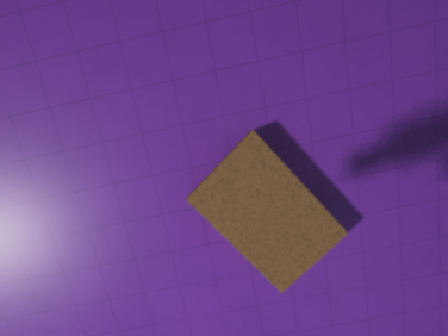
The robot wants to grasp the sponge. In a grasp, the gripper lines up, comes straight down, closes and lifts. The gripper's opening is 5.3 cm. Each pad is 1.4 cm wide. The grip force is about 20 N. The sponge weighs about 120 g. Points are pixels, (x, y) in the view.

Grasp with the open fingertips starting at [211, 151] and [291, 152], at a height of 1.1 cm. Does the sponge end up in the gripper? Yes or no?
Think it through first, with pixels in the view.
Way in: clear.
The fingers overlap it by 1.5 cm from their tips.
They meet a corner or a slope.
That's too steep for friction to hold.
Answer: No
